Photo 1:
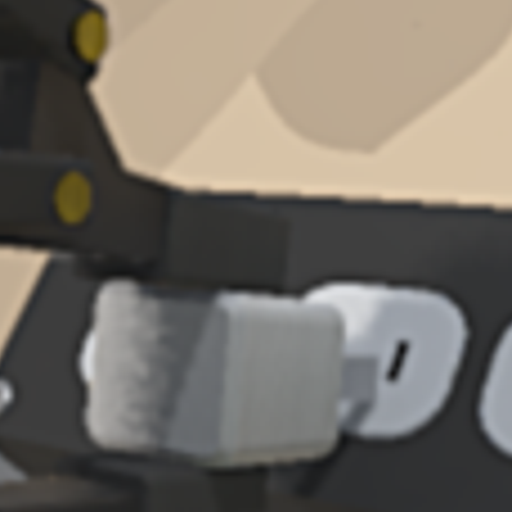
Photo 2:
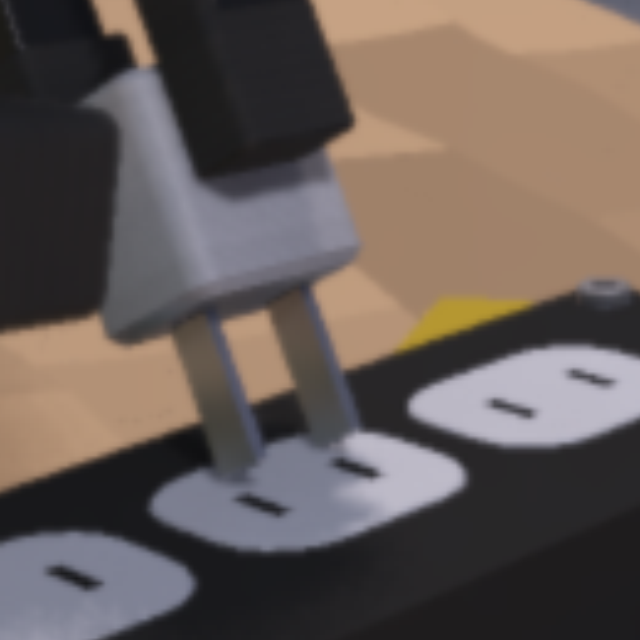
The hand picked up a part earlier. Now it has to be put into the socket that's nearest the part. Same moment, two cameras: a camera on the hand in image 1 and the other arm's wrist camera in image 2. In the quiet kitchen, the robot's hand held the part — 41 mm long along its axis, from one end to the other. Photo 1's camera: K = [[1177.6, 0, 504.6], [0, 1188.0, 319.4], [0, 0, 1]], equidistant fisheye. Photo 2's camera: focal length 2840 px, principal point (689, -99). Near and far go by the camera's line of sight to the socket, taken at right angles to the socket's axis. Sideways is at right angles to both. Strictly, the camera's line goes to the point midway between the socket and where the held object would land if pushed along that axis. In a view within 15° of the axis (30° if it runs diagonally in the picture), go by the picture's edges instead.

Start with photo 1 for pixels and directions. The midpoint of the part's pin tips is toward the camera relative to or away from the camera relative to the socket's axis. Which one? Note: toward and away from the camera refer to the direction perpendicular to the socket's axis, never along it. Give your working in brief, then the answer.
Photo 1: tip at (336, 372), socket at (359, 356)
Photo 2: tip at (293, 455), socket at (309, 486)
Let g be the gap along the axis, d the offset away from photo 1's camera, and s the offset to the right in photo 1
s ≈ -4.0 mm
In photo 1 it looks -0.1 mm out along the axis: 0.62 g + 0.78 d + 0.01 s = -0.1
In photo 2 it looks 3.1 mm out along the axis: 0.93 g + 0.01 d - 0.36 s = 3.1
Solving: g = 1.8 mm, d = -1.5 mm
Final answer: Toward
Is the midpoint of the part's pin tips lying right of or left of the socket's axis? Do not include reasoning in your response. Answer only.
Left
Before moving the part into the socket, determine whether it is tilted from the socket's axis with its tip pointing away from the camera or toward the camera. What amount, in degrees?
Away, 19 degrees
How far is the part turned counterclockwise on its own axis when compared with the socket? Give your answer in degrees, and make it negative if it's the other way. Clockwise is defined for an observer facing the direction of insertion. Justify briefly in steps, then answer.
Across its tip, its midline runs from (334, 394) to (338, 350)
Matched to the socket, that would run from (335, 394) to (338, 350)
So it's rolled about 0°
Final answer: 0
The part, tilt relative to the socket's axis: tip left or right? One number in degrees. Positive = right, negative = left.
+24
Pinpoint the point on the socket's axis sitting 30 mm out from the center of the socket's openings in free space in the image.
(277, 234)
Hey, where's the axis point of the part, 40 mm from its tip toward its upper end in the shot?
(160, 372)
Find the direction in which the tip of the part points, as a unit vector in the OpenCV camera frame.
[0.39, 0.04, 0.92]
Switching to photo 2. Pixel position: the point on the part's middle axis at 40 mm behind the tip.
(165, 93)
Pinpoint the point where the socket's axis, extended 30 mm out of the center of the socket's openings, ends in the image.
(302, 198)
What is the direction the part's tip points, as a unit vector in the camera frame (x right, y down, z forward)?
[0.36, 0.91, -0.20]
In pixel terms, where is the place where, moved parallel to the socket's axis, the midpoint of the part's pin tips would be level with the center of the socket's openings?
(294, 472)
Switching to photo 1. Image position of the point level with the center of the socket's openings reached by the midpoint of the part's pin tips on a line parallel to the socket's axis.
(341, 378)
